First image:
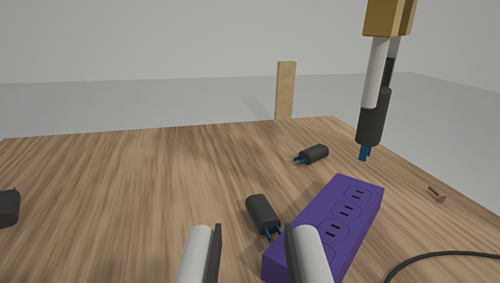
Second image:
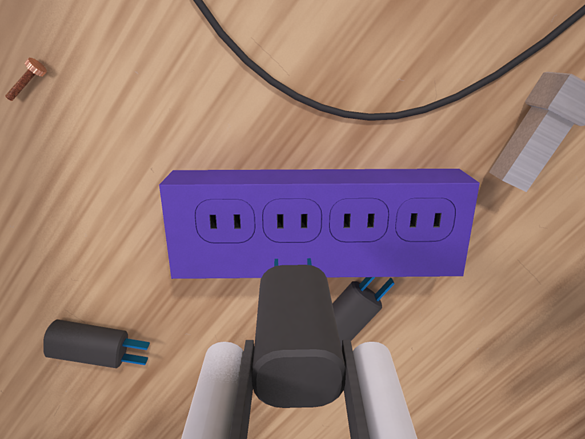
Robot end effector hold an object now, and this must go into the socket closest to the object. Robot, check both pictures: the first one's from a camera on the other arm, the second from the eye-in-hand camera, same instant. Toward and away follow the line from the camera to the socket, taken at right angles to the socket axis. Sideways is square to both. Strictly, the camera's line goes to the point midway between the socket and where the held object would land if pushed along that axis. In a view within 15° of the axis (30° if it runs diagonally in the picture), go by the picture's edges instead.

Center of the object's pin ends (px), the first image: (364, 158)
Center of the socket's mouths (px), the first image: (346, 210)
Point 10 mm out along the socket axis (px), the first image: (348, 202)
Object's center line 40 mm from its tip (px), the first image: (372, 115)
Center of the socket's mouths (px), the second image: (292, 221)
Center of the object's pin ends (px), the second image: (292, 265)
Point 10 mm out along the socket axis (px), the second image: (292, 228)
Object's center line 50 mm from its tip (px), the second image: (297, 349)
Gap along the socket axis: 59.6 mm
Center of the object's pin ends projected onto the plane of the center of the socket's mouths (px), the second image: (291, 210)
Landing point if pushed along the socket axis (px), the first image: (352, 212)
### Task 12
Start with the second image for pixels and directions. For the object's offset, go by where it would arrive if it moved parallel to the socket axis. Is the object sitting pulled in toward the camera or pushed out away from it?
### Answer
Pulled in toward the camera, 6.0 mm.
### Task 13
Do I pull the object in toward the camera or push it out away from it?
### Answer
Push it out away from the camera, 6.0 mm.
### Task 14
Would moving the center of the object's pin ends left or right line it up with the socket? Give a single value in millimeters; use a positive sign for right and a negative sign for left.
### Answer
0.3
